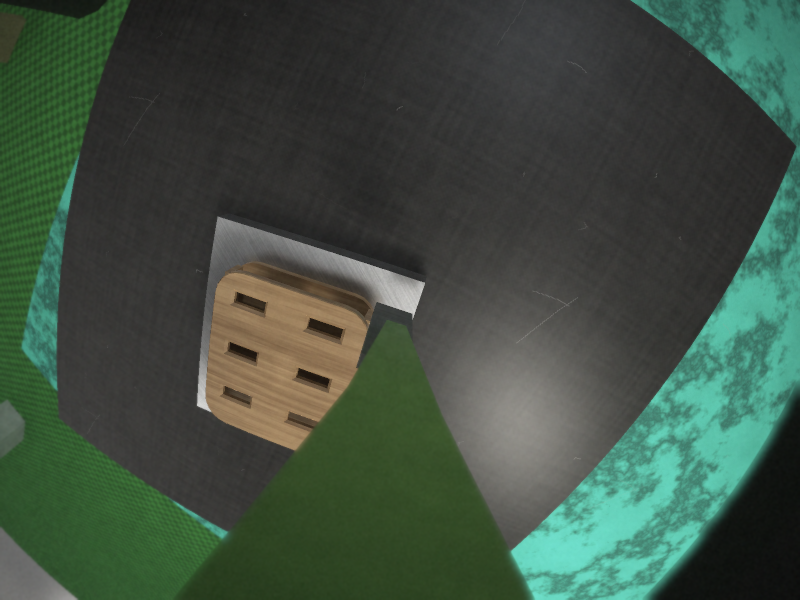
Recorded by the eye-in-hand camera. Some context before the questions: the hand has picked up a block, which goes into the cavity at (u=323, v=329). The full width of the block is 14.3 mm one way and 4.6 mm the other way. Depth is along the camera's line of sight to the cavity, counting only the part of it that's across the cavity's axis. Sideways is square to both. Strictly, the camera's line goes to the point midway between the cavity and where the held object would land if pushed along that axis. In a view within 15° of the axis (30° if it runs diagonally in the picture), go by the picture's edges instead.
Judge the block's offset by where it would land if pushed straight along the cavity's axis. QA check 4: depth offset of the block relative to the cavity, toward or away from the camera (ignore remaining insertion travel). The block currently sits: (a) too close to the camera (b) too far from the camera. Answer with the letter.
a
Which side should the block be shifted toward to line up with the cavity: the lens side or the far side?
the far side
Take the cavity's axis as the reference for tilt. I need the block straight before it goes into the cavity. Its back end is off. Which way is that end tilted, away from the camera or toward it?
Toward the camera.
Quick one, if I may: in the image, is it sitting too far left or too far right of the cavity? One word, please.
right
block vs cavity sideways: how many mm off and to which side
20 mm, right
